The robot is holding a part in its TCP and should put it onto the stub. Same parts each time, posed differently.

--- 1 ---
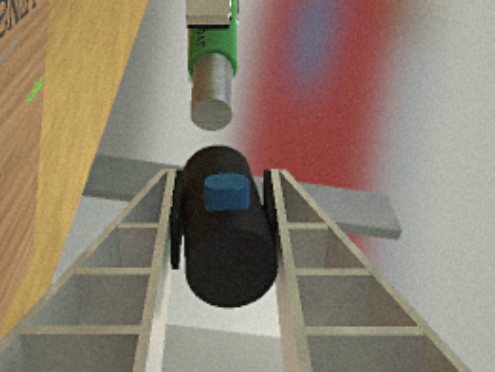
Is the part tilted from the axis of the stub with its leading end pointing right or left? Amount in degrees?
left, 5°

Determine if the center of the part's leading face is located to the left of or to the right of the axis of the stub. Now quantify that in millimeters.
right, 1.6 mm

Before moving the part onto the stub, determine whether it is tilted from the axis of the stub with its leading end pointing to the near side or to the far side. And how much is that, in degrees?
far side, 19°
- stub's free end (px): [211, 114]
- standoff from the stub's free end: 20.0 mm

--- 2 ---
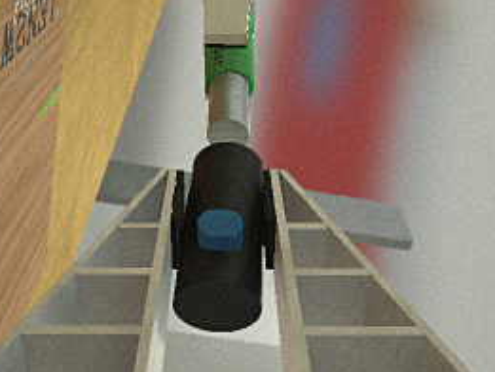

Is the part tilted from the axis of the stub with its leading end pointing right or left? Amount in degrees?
right, 2°

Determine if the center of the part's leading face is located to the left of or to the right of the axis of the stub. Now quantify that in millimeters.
right, 0.3 mm

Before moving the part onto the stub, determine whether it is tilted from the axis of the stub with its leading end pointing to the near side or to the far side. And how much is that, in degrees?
near side, 1°
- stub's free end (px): [227, 135]
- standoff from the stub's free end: 16.1 mm

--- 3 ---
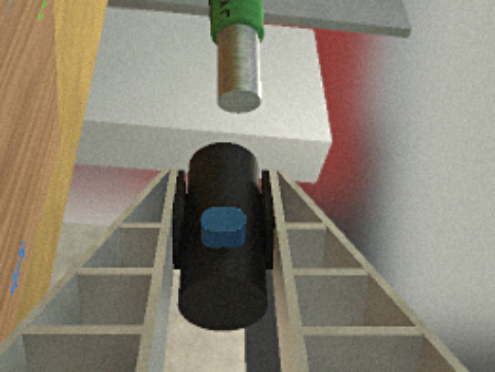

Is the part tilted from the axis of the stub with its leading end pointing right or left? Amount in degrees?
0°

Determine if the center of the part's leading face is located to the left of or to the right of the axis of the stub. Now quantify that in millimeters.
left, 3.9 mm

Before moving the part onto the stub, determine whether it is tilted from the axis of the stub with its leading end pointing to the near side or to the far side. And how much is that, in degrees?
far side, 20°
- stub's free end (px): [239, 102]
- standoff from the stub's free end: 17.7 mm

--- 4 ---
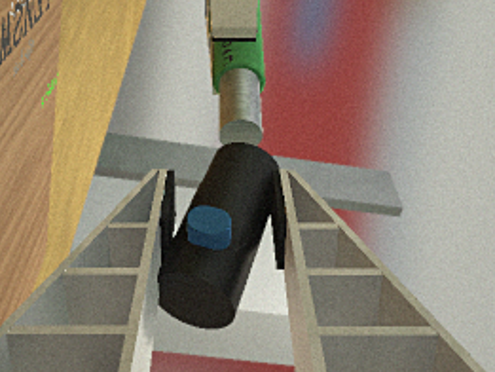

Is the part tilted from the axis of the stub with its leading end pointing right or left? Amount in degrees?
right, 17°

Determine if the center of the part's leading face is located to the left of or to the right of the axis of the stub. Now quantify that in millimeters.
right, 1.3 mm

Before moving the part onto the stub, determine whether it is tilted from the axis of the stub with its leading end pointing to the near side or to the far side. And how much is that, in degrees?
far side, 2°
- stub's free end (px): [240, 135]
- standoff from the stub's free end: 11.8 mm

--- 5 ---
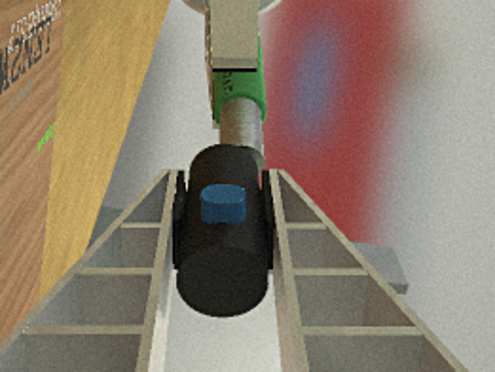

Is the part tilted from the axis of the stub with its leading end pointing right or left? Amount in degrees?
0°

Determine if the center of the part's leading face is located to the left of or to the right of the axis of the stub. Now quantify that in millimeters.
left, 4.2 mm

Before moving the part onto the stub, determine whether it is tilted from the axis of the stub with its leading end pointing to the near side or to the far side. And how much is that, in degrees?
far side, 9°
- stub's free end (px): [241, 163]
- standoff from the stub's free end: 3.5 mm
